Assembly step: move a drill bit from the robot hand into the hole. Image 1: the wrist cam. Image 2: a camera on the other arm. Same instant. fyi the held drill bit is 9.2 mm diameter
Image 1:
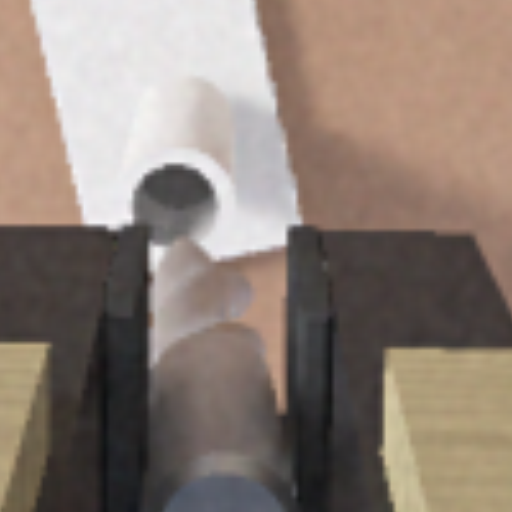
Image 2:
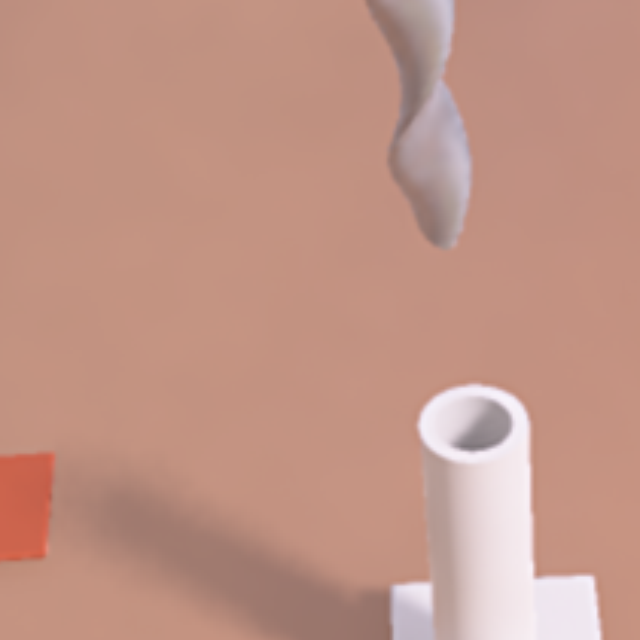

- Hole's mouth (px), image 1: (175, 206)
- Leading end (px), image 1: (200, 280)
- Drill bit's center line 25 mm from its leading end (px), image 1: (205, 337)
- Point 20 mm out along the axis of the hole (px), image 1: (170, 251)
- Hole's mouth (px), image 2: (473, 423)
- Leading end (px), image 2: (436, 223)
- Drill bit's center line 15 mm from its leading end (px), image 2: (424, 123)
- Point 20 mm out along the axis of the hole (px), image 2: (467, 299)
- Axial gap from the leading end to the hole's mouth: 30.9 mm
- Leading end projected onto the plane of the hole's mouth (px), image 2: (447, 420)
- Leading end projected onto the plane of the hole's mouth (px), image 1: (204, 207)

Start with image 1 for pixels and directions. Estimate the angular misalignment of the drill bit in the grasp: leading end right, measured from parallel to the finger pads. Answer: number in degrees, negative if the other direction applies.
-2

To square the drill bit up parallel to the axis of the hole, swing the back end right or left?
Left

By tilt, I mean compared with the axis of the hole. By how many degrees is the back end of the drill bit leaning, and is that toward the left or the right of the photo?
2°, toward the right.

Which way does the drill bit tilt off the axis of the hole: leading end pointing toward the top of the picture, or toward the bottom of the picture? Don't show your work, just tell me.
Down

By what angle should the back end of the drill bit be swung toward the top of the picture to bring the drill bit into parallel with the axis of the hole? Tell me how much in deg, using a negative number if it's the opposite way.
-4
